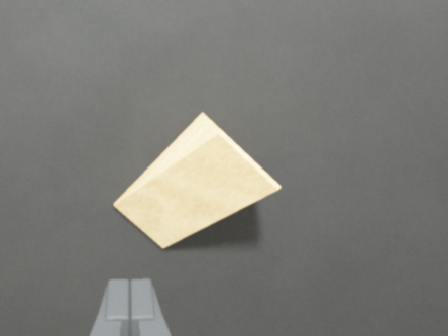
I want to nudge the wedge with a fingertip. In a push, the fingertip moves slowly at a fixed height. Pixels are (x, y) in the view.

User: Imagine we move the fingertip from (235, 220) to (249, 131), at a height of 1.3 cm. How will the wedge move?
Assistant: It slides, and turns counterclockwise by about 35° (seen from above).
